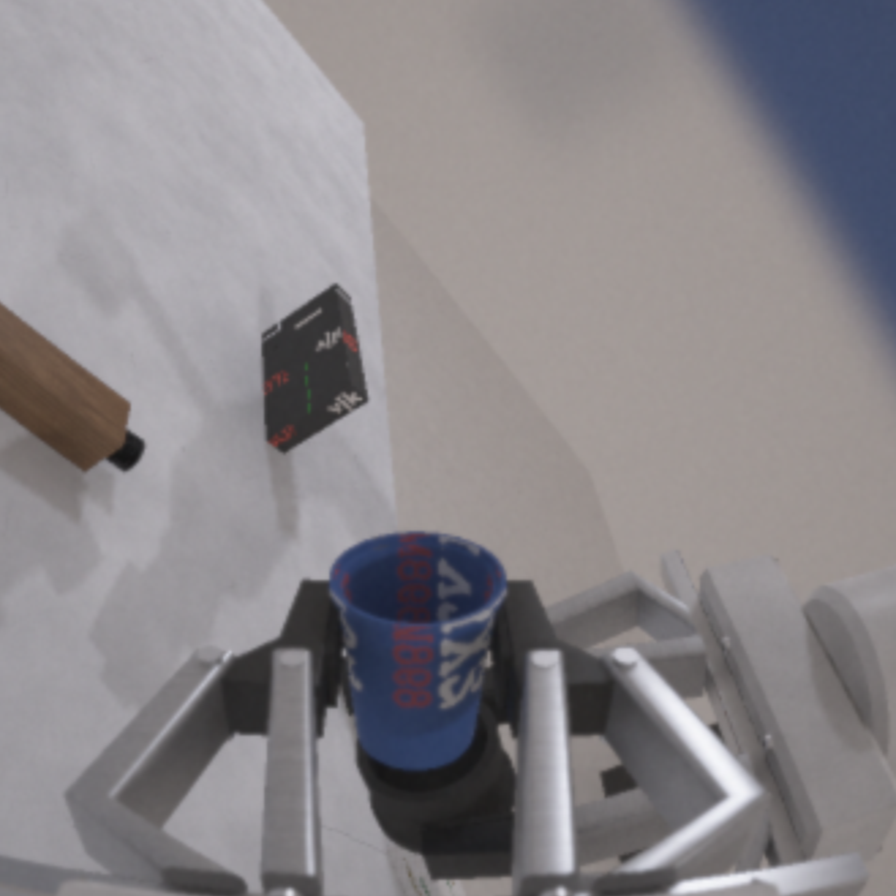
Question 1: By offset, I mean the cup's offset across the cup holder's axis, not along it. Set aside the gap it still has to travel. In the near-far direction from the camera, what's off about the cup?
It's too near the camera.
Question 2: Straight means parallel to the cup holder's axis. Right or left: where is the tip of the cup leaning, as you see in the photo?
left
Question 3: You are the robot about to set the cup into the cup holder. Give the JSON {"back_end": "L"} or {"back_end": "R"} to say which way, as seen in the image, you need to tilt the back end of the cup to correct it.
{"back_end": "L"}
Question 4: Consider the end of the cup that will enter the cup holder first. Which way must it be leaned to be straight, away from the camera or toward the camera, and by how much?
Away from the camera, 5°
